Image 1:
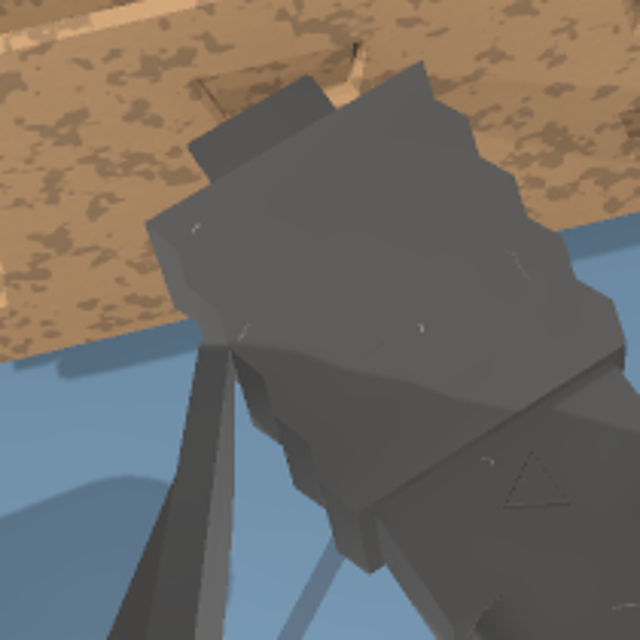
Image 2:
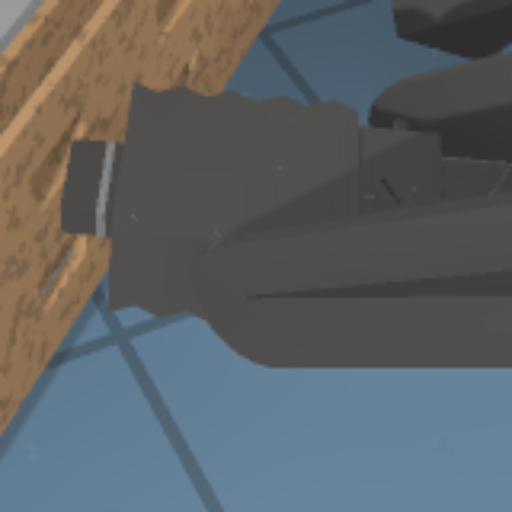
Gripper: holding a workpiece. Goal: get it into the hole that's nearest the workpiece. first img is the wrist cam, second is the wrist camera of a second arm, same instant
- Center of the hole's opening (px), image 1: (284, 89)
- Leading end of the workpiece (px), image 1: (251, 126)
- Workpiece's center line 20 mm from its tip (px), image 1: (392, 321)
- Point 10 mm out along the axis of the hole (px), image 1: (309, 197)
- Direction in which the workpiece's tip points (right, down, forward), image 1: [-0.53, -0.73, 0.43]
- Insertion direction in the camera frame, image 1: [-0.20, -0.85, 0.49]
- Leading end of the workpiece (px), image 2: (66, 188)
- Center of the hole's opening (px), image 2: (59, 162)
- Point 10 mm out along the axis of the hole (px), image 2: (135, 190)
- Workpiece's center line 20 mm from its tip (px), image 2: (236, 205)
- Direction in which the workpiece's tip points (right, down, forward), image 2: [-0.99, -0.09, 0.08]
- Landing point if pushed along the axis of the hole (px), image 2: (47, 181)
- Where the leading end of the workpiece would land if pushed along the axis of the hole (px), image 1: (245, 99)
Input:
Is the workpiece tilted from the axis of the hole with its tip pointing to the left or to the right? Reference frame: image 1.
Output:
Left
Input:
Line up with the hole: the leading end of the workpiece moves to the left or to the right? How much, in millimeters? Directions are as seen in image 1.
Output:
3.1 mm right
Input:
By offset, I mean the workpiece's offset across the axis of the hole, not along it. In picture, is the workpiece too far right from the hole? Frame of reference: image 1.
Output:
No
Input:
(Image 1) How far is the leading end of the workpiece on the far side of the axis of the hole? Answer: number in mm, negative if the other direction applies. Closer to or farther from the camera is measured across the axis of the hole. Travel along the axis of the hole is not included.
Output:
+0.2
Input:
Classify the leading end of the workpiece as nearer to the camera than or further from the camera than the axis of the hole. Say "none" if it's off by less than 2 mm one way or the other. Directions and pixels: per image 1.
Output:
none
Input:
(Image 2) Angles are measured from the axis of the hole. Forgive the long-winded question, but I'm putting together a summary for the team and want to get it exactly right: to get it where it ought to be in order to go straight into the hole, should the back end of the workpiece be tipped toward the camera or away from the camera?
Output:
Toward
